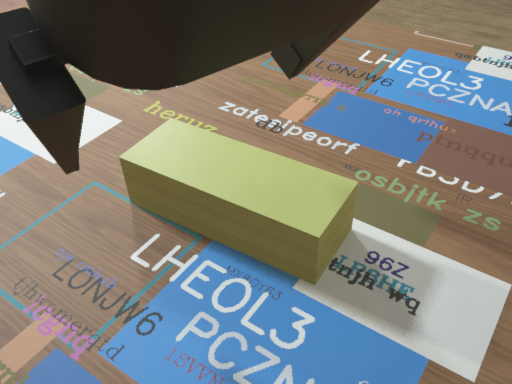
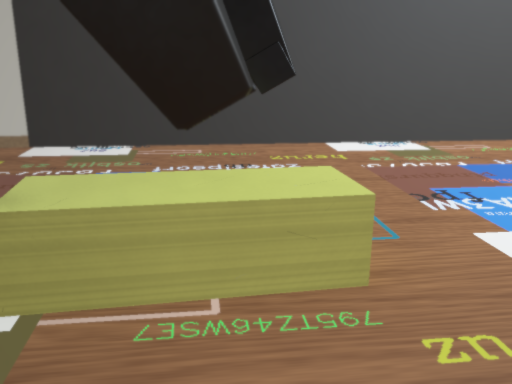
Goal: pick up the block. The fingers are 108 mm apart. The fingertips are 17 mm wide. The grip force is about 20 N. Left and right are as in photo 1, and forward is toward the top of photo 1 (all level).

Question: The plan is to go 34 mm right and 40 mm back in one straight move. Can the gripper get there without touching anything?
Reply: Yes.
